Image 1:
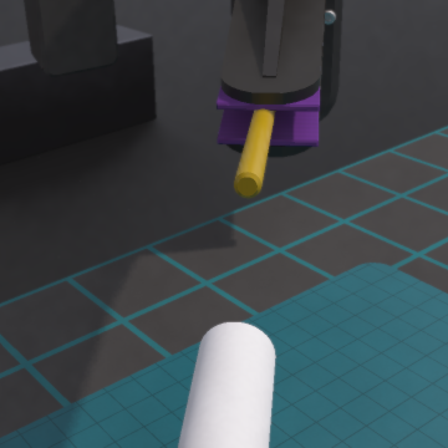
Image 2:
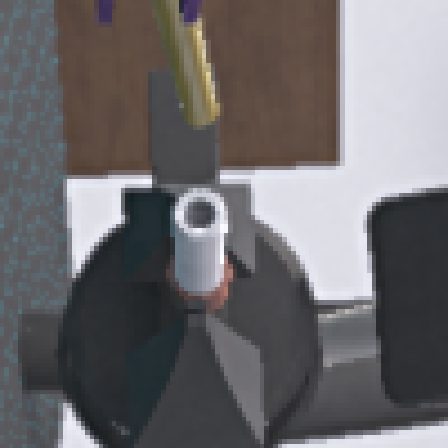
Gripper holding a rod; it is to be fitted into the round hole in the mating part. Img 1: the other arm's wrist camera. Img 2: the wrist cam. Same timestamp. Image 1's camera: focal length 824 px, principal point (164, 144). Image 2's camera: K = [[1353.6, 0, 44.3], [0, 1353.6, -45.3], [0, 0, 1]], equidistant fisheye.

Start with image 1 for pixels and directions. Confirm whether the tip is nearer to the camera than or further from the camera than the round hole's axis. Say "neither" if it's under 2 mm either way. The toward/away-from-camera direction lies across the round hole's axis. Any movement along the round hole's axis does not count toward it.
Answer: neither
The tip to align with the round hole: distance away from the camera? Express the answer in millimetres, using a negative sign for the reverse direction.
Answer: -0.5
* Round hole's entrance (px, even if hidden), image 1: (237, 351)
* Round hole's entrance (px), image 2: (199, 213)
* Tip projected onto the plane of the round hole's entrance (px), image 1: (217, 352)
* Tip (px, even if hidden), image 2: (200, 113)
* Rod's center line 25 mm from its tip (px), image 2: (178, 25)
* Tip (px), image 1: (247, 186)
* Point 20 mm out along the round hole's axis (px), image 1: (250, 263)
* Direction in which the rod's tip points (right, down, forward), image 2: [0.20, 0.51, 0.84]
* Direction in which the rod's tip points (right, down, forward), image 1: [-0.17, 0.29, -0.94]
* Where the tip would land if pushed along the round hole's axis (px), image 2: (198, 227)
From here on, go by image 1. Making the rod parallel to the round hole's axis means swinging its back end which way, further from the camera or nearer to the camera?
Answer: Nearer
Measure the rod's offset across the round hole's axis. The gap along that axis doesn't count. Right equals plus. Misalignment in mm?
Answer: -2.3 mm
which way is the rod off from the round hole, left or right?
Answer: left
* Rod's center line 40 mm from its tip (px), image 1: (262, 123)
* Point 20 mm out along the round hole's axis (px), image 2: (200, 167)
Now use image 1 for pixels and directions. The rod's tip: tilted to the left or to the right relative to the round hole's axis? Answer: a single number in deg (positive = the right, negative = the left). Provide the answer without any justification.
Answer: -1
